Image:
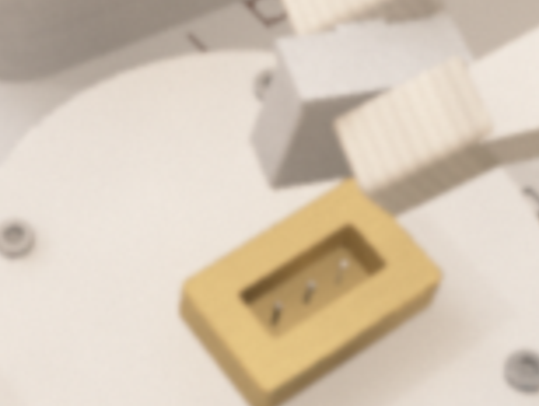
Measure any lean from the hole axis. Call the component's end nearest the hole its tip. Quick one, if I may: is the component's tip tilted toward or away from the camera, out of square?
Toward
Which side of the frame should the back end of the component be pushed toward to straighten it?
Left
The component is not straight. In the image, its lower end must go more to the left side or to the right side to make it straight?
right
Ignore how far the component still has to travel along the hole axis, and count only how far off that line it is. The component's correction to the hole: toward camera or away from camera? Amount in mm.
Away from camera, 2 mm.
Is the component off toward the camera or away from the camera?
toward the camera
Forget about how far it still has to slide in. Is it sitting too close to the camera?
Yes
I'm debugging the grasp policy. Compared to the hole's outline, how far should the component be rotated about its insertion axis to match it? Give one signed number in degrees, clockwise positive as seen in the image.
-19°
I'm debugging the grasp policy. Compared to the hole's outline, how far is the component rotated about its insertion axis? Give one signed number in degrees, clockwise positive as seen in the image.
19°
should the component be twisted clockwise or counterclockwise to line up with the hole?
counterclockwise
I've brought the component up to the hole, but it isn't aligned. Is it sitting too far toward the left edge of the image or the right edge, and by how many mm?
The left edge, 2 mm
